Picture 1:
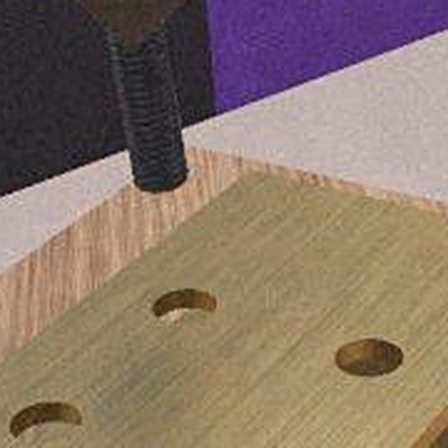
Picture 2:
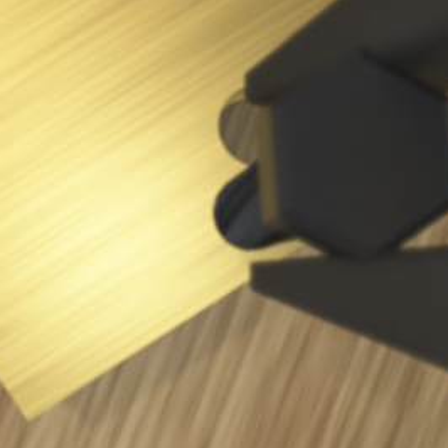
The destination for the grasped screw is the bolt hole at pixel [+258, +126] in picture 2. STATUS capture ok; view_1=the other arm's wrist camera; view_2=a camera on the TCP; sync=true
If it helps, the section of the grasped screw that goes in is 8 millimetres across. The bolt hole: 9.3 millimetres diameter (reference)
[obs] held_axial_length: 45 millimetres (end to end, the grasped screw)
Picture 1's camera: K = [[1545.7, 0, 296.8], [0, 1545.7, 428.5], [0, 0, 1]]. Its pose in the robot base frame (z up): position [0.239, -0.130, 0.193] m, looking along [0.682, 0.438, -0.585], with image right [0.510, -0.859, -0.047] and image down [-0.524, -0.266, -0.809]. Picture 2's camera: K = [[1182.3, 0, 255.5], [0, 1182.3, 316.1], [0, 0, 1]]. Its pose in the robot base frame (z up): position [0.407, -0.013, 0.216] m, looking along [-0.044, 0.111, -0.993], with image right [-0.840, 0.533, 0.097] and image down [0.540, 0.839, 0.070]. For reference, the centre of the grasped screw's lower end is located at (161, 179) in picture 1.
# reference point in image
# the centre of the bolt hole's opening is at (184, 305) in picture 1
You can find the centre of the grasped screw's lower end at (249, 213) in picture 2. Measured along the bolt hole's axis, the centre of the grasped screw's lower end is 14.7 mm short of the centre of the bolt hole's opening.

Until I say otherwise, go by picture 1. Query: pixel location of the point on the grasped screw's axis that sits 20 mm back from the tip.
(139, 51)

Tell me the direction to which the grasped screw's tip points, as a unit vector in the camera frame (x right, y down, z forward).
[0.09, 0.74, 0.66]

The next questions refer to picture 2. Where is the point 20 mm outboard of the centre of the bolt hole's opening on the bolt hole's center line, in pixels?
(278, 107)

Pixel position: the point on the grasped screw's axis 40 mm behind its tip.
(349, 164)

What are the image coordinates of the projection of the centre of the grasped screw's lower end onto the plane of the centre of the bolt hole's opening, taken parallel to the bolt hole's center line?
(237, 215)

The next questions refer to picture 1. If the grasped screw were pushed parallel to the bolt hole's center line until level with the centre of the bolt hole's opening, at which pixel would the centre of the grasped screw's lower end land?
(171, 270)

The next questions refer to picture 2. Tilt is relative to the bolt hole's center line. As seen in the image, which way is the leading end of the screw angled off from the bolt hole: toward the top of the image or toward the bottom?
bottom

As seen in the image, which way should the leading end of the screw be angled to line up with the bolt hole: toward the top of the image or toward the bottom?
top

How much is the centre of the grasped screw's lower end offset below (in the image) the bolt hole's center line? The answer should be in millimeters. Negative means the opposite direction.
+10.2

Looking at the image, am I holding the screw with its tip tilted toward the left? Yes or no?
Yes
